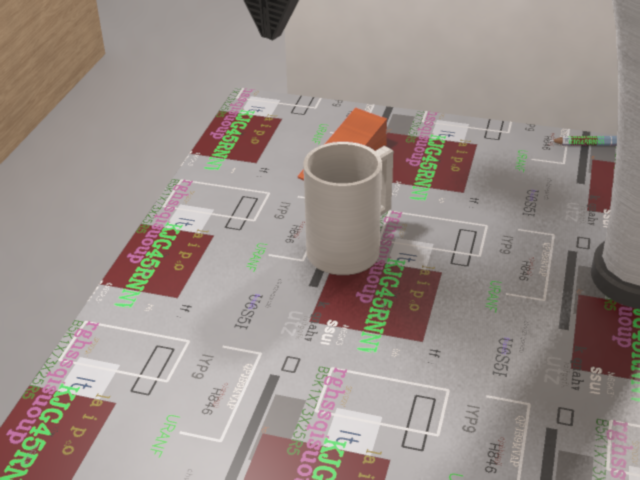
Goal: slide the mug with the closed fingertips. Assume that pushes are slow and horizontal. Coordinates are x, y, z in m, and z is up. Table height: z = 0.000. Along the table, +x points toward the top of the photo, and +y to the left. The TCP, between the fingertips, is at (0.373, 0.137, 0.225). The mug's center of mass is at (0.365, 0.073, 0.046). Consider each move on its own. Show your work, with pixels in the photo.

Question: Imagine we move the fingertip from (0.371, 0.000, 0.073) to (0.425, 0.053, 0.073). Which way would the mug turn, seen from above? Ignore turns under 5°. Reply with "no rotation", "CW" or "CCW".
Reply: Center of mass: (347, 210)
Path: (425, 183) to (365, 152)
Looking along the push, its line passes 0.056 m right of the center of mass.
Pushing on the right turns it counterclockwise.
Answer: CCW

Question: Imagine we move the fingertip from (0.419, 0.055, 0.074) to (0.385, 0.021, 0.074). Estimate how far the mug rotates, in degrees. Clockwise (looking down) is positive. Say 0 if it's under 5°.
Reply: Center of mass: (347, 210)
Path: (364, 154) to (401, 173)
Looking along the push, its line passes 0.051 m left of the center of mass.
Pushing on the left turns it clockwise.
Answer: 38
